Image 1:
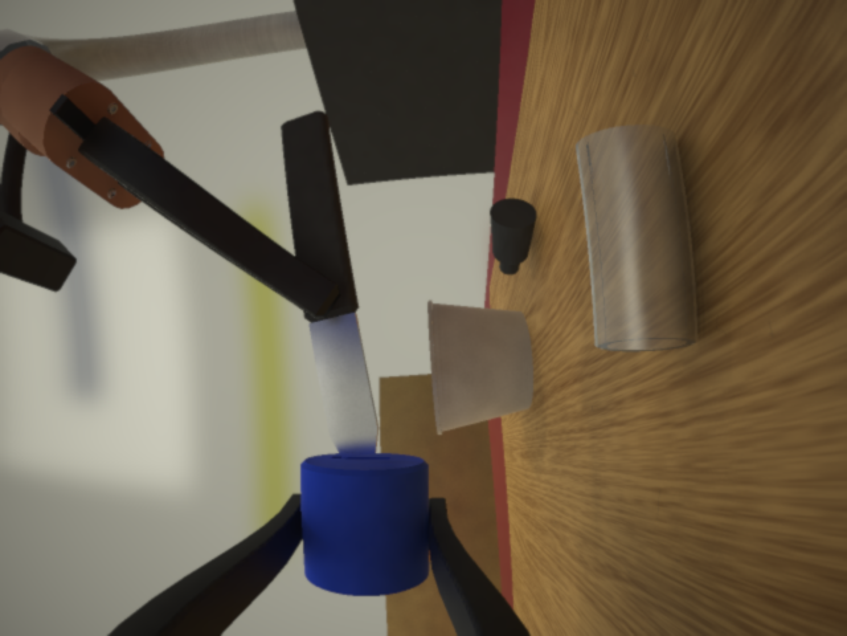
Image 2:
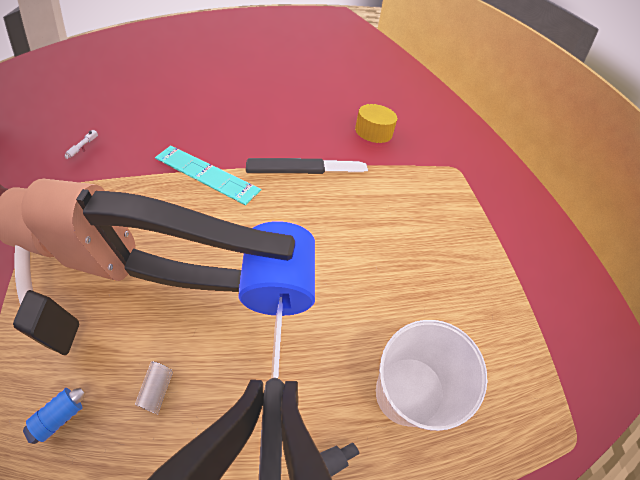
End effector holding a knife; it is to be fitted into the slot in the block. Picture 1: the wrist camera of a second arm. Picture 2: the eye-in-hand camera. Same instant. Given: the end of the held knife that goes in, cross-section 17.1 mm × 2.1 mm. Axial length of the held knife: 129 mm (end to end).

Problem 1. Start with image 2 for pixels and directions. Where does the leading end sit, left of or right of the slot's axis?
Left
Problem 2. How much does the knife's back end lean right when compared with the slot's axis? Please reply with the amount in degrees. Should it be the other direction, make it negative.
-1
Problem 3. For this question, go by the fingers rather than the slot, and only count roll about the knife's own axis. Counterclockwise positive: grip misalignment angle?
-11°
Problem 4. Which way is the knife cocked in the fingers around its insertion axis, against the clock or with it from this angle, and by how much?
With the clock, 11°
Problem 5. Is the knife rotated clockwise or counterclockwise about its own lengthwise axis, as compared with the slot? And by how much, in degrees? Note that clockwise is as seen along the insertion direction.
11° clockwise
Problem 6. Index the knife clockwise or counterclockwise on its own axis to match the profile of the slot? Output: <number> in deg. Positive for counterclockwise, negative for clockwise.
11
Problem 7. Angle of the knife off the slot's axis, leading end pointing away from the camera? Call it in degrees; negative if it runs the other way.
11
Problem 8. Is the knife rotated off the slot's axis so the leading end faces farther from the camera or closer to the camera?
Farther
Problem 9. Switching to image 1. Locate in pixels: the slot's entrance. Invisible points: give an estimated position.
(360, 458)
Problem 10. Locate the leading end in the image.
(358, 455)
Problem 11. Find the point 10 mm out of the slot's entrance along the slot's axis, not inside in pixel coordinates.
(360, 429)
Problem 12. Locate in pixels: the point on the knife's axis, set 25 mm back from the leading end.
(344, 382)
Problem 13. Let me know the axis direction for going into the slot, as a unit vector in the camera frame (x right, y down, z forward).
[0.01, 0.99, -0.16]
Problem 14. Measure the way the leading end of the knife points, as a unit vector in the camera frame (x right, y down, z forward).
[0.20, 0.97, -0.15]
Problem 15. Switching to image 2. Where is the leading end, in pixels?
(279, 303)
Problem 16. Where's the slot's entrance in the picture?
(285, 301)
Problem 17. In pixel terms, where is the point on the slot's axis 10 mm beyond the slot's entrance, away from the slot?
(284, 318)
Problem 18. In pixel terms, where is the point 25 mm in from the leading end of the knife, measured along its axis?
(276, 343)
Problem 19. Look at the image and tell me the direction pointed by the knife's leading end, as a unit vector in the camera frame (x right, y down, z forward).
[-0.01, -0.70, 0.71]
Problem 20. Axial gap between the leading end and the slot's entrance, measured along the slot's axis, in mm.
1 mm
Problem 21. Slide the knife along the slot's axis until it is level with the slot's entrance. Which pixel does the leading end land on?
(279, 301)
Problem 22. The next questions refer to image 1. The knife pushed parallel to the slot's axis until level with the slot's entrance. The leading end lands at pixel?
(359, 459)
